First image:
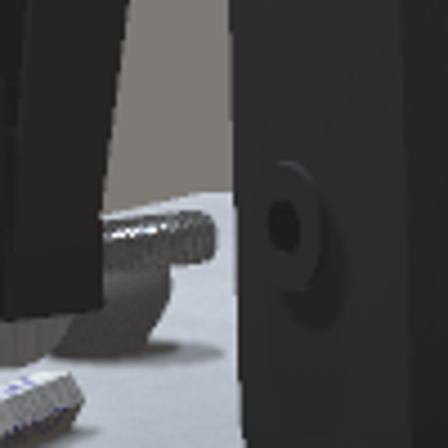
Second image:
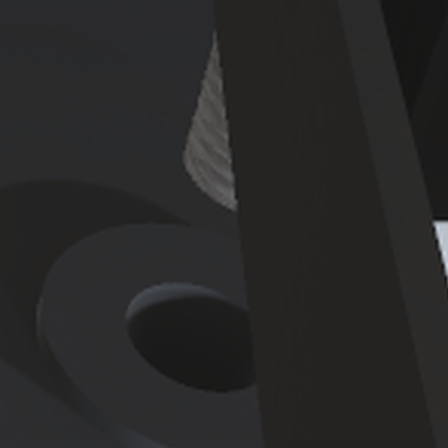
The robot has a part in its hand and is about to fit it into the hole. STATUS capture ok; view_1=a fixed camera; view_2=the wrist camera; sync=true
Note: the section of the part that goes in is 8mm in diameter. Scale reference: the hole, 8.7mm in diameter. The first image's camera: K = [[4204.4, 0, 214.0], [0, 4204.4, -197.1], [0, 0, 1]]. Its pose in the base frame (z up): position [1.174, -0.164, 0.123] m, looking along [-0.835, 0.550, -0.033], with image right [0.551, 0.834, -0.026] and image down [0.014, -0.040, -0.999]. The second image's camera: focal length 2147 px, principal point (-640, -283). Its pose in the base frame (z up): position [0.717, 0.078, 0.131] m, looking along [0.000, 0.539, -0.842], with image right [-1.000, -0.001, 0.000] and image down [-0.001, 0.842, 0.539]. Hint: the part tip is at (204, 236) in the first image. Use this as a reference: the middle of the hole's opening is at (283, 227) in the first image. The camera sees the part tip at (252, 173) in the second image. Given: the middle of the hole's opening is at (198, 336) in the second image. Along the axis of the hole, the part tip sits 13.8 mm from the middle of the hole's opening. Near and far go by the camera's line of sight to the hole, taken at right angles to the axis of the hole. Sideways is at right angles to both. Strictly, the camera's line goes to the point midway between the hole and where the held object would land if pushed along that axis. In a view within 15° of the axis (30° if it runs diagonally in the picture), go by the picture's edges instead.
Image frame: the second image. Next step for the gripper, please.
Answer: It's lined up and straight, so slide it straight in.
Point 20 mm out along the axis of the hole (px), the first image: (169, 240)
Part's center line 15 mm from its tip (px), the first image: (117, 246)
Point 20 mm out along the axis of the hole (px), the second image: (272, 94)
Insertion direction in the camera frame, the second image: [0.00, 0.84, 0.54]
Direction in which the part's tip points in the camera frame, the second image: [0.00, 0.84, 0.54]
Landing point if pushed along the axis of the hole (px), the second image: (202, 336)
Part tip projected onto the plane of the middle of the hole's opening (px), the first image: (283, 226)
